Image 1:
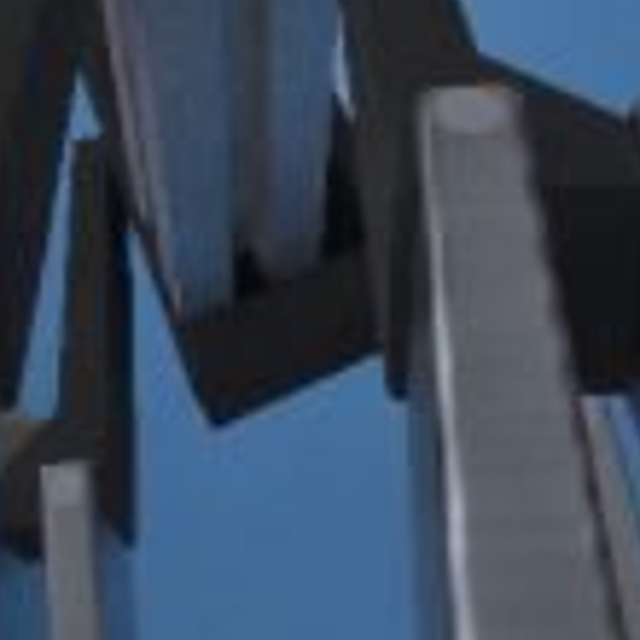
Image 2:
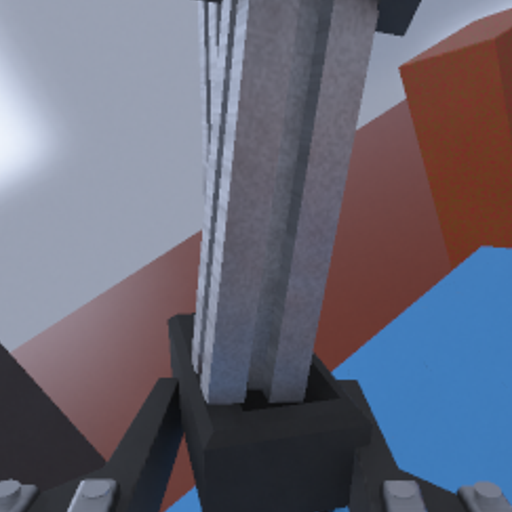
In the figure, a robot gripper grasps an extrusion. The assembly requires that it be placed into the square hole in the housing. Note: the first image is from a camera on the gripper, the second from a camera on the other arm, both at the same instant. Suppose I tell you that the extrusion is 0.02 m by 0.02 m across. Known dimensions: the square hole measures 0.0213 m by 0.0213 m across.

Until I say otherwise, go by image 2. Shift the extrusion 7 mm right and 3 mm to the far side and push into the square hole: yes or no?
No. Swing the extrusion's tail end 7° left and 3° to the near side, pivoting on its tip. Then make that move, and guide it straight in.
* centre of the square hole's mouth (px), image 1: (276, 202)
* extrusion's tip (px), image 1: (224, 226)
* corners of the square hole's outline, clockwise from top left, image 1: (180, 167), (315, 108), (376, 240), (233, 305)
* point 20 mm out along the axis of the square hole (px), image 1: (260, 145)
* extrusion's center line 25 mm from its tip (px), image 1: (220, 142)
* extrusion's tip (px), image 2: (244, 379)
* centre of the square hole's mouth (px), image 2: (278, 380)
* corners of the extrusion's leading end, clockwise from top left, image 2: (191, 359), (274, 360), (303, 401), (206, 404)
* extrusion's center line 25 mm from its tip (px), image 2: (260, 267)
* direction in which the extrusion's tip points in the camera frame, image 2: [-0.16, 0.90, 0.40]
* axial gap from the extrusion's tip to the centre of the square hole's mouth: 2 mm
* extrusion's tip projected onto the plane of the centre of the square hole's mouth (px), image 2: (244, 385)
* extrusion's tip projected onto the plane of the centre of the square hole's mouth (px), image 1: (225, 230)
